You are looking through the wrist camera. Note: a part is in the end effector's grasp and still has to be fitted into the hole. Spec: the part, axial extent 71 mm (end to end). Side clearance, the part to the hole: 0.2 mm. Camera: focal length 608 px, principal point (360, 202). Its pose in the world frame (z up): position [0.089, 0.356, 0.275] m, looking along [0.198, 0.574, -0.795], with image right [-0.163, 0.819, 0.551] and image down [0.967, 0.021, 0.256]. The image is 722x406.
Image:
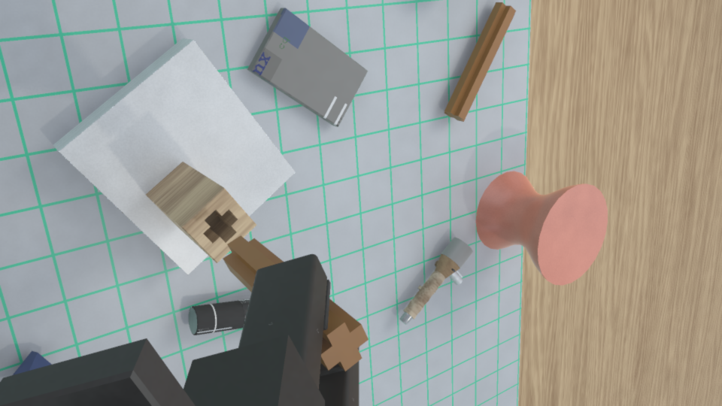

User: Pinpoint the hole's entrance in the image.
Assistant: (220, 226)
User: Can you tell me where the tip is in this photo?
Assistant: (242, 254)
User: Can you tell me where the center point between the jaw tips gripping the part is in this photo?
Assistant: (310, 308)
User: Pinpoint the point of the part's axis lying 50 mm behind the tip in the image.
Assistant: (307, 312)
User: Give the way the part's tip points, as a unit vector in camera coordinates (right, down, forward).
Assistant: [-0.52, -0.26, 0.81]
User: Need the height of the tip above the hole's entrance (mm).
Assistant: 26.1 mm
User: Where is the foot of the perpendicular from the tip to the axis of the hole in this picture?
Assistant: (248, 248)
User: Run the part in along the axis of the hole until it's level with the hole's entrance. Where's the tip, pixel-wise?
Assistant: (214, 232)
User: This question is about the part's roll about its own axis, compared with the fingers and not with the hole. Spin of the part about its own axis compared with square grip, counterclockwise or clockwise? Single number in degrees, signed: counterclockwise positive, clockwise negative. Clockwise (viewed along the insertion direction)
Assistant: 0.0
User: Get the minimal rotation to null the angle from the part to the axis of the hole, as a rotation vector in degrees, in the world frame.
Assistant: [-2, 0, 0]
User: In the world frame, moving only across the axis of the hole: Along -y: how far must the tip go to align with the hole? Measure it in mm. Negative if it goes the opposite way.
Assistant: -2.1
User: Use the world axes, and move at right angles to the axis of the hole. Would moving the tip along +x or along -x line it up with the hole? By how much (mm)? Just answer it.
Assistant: -x, 2.2 mm
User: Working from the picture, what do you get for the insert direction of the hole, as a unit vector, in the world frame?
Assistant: [0.00, 0.00, -1.00]
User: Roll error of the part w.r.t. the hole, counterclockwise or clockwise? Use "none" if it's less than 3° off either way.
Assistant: clockwise
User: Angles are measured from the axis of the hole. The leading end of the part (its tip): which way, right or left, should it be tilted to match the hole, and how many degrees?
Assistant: Left, 2.1°
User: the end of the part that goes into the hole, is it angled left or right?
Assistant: right
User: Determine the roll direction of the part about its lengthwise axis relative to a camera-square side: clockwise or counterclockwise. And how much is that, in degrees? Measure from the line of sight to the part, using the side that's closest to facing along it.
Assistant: clockwise, 16.2°
